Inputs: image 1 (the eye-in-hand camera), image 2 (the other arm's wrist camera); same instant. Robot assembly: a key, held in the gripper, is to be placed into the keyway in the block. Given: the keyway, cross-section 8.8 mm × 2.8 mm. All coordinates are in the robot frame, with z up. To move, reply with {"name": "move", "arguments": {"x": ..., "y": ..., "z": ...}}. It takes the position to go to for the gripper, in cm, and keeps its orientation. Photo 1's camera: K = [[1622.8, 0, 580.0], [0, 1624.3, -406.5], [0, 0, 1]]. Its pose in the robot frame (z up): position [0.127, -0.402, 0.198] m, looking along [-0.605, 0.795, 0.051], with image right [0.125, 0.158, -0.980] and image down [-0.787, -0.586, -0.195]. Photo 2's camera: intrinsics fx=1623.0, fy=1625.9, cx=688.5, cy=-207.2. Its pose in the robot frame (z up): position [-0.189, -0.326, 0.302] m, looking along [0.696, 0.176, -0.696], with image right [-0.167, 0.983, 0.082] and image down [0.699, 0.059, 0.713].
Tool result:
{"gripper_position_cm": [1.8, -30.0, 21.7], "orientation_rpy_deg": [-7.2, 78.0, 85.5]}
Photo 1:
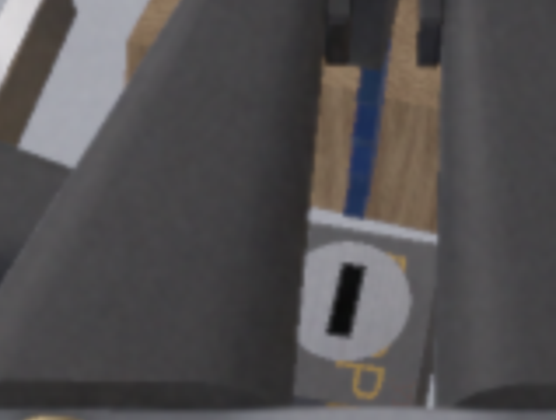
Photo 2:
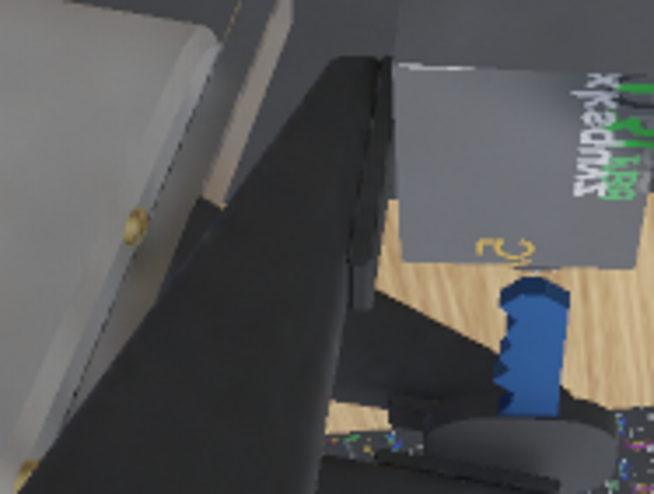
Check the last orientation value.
[-7.2, 78.0, 85.5]
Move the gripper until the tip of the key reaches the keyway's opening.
{"name": "move", "arguments": {"x": 0.1, "y": -30.1, "z": 21.7}}
